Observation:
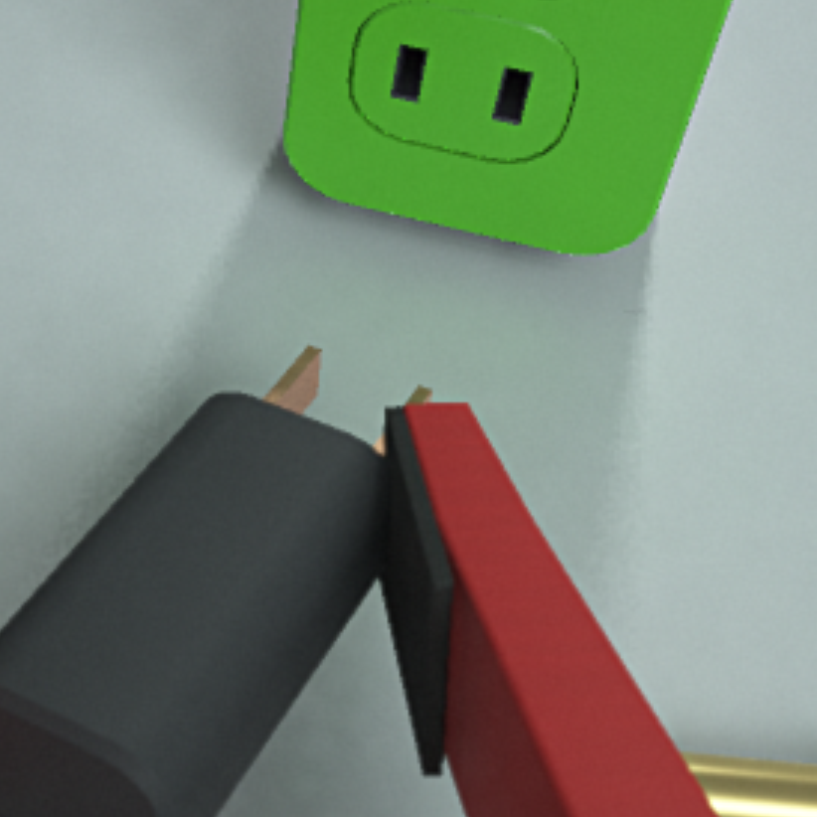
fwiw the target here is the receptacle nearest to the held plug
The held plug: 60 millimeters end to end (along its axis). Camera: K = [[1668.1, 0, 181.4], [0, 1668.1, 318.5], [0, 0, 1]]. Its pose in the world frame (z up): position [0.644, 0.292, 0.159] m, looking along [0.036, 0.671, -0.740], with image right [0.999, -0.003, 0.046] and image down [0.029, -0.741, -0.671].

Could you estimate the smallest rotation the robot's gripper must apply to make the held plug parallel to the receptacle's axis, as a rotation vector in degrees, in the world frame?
[8, -2, 15]
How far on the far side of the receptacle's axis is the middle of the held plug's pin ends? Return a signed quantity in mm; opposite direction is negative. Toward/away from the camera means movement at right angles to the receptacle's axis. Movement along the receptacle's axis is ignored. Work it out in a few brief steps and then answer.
Leading end at (368, 388), receptacle at (460, 85)
Gap along the axis ≈ 46.2 mm
Pushed straight in, it lands at (445, 115)
Its miss has a component of 33.0 px further from the camera
Scale that way ≈ 6.42 px/mm
Offset = 33.0 / 6.42 = 5.1 mm
=> 5.1
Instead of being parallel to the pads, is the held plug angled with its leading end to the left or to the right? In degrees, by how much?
Right, 32°
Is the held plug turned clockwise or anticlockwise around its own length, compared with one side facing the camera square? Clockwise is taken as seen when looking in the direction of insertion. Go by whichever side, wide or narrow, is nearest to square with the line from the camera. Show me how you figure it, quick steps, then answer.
Across its leading end, its midline runs from (308, 365) to (430, 411)
Square to the camera, that would run from (315, 346) to (422, 429)
So it's rolled about 24° anticlockwise
=> Anticlockwise
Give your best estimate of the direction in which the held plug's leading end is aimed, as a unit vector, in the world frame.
[0.51, 0.85, -0.14]
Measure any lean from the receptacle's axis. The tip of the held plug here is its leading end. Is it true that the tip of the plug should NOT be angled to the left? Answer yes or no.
no
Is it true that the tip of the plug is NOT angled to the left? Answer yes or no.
yes
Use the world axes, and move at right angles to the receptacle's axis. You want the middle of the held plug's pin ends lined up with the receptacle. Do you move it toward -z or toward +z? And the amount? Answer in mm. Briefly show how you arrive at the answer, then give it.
Move to the right ≈ 0.7 mm, along [0.96, -0.28, -0.05]
Move further from the camera ≈ -5.1 mm, along [-0.05, 0.01, -1.00]
z: 0.7 × -0.05 + -5.1 × -1.0 = 5.1 mm
=> +z, 5.1 mm
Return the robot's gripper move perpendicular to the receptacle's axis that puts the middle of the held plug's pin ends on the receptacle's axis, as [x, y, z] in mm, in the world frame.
[0.9, -0.3, 5.1]
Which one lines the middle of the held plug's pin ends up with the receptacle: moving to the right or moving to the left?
Right
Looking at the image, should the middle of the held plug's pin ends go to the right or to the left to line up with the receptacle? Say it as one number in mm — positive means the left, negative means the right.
-0.7
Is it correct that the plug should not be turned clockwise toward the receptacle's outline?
No
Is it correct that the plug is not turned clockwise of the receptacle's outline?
Yes
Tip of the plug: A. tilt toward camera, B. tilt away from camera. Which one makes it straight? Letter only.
A
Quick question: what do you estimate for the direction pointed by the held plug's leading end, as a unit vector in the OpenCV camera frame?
[0.51, -0.52, 0.69]
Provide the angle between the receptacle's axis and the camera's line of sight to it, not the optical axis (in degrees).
39°
